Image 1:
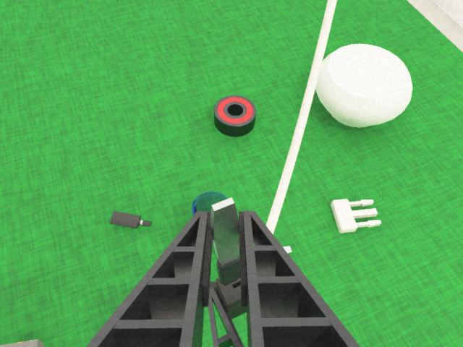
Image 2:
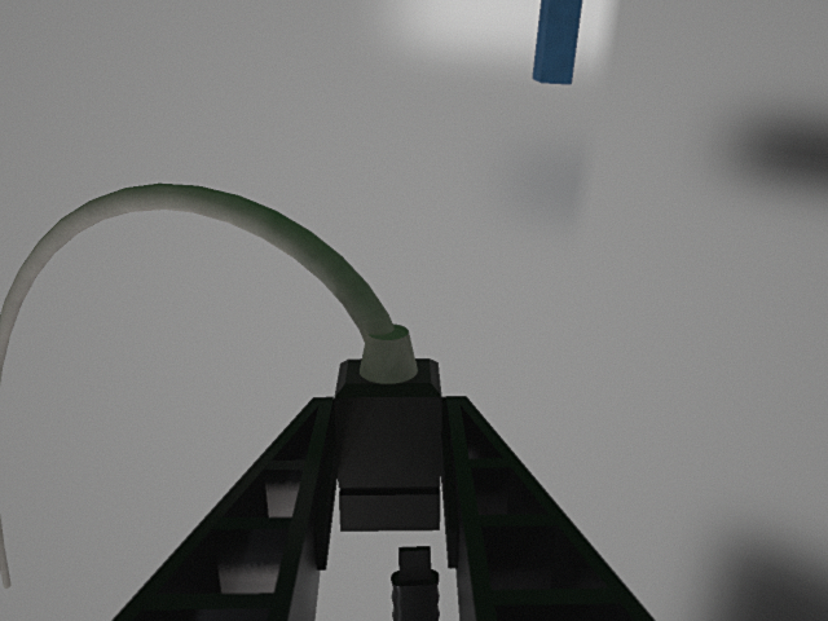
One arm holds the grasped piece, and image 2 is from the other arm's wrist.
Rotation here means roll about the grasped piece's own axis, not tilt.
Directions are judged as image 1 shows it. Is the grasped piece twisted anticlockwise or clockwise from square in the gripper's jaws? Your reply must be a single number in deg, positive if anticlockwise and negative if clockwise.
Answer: 23

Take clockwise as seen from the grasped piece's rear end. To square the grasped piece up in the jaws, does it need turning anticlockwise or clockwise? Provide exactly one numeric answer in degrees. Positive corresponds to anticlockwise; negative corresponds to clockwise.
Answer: -23

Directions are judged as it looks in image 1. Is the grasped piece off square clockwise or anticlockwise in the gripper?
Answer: Anticlockwise

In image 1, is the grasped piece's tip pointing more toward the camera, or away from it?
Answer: Away

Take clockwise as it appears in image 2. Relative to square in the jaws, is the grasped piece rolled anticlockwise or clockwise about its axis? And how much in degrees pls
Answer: 23 deg clockwise

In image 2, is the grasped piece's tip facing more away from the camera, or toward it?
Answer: Toward
